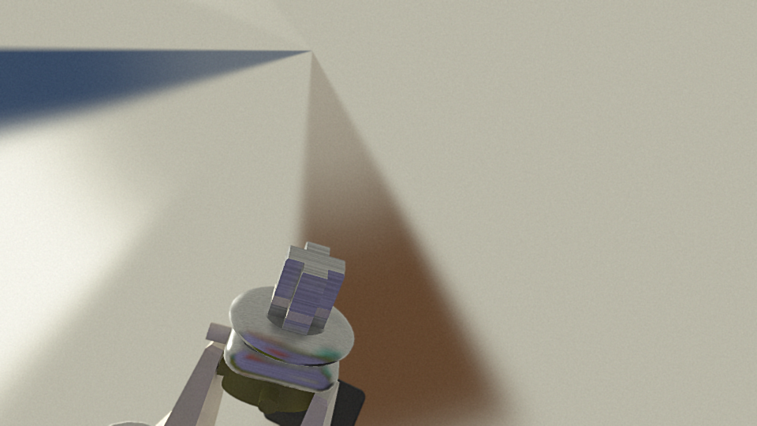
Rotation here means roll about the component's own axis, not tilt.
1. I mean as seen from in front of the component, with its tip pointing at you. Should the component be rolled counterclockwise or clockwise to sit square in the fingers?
clockwise
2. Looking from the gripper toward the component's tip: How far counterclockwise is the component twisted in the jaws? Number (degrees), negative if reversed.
-16
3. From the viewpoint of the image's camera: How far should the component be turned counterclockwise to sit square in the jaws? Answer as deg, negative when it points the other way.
-16
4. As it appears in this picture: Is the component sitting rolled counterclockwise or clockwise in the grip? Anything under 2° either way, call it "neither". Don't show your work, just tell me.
counterclockwise
